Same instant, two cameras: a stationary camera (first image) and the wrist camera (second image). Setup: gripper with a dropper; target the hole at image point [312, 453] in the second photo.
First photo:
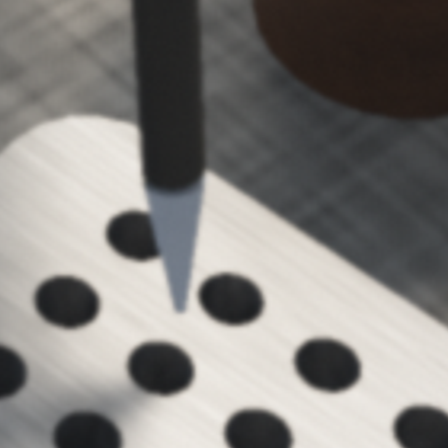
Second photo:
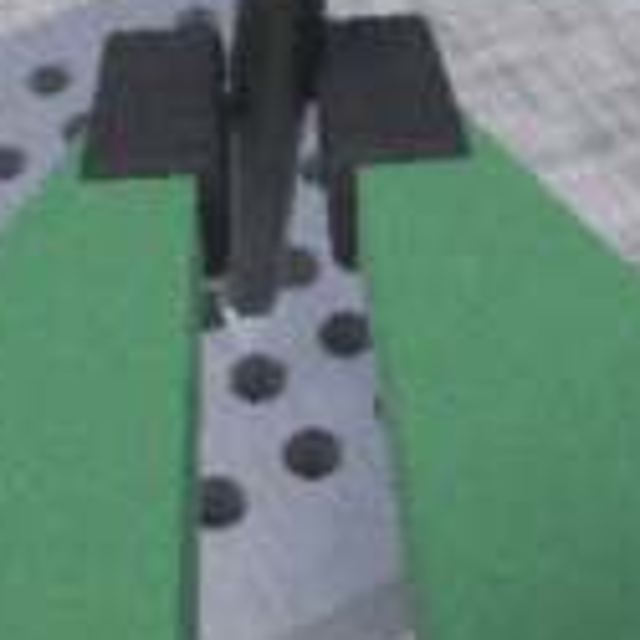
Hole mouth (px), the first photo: (67, 301)
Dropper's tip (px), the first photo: (180, 310)
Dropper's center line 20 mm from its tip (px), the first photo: (173, 164)
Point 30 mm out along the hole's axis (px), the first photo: (105, 130)
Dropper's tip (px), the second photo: (243, 345)
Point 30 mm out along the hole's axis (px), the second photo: (305, 306)
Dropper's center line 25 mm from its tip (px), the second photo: (251, 268)
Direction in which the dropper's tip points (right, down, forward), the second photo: [-0.07, 0.57, 0.82]
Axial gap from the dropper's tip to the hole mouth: 9 mm
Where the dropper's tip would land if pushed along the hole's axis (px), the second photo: (247, 386)
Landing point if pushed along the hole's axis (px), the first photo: (166, 357)
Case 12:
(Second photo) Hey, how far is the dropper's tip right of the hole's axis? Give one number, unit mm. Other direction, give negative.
-7
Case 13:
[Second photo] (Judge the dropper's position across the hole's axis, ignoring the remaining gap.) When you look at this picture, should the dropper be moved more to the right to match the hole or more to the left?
right
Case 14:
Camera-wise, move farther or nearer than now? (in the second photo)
Nearer
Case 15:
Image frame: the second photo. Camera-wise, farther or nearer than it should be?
Farther
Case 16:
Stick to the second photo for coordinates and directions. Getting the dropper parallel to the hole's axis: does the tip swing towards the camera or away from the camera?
Towards
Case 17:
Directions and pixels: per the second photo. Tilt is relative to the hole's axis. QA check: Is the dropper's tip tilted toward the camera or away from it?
The tip is tilted 17° away from the camera.
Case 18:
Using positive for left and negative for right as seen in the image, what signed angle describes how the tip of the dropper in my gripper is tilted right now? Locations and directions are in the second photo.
5°
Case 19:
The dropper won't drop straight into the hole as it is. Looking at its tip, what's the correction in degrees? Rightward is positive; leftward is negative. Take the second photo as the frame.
+5°
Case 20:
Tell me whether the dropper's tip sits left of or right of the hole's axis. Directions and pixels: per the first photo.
Right
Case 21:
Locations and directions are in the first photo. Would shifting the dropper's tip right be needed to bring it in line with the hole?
No
